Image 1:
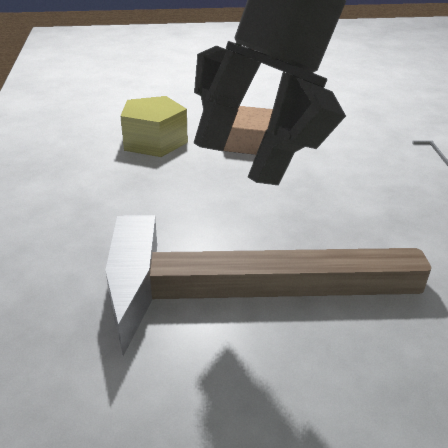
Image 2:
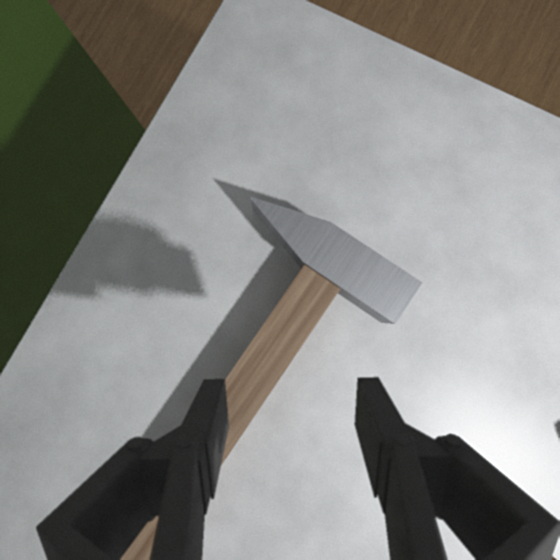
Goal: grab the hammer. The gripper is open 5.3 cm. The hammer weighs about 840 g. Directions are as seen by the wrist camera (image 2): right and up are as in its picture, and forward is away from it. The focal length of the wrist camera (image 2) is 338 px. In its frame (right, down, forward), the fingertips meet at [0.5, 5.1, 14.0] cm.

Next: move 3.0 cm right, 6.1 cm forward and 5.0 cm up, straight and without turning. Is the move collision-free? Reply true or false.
true
